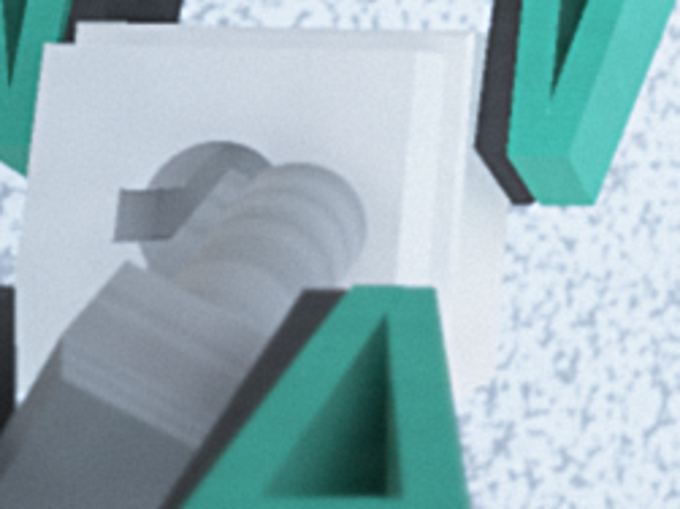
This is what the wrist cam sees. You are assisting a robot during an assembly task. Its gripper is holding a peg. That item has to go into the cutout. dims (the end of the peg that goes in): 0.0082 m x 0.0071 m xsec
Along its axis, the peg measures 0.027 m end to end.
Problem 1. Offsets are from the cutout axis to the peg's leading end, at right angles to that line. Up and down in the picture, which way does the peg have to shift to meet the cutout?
Up
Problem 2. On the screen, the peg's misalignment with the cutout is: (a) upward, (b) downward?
(b) downward
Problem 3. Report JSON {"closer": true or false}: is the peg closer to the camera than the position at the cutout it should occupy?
{"closer": true}
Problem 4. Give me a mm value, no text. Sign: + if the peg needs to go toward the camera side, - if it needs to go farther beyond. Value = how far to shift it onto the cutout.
-5
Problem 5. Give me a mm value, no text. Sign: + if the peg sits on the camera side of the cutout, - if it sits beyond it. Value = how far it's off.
5
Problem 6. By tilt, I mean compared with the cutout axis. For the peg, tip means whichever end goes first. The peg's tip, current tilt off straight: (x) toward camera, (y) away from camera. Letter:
x
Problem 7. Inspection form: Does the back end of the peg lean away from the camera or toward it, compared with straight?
The back end leans 3° away from the camera.
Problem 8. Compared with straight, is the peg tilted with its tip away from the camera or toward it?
It's tilted with its tip toward the camera.
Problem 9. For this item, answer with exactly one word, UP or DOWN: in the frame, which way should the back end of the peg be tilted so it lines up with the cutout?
UP
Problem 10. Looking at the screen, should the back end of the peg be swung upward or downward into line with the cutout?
upward
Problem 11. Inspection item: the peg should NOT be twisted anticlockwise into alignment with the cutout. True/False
False
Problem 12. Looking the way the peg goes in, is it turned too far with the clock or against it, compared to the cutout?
With it
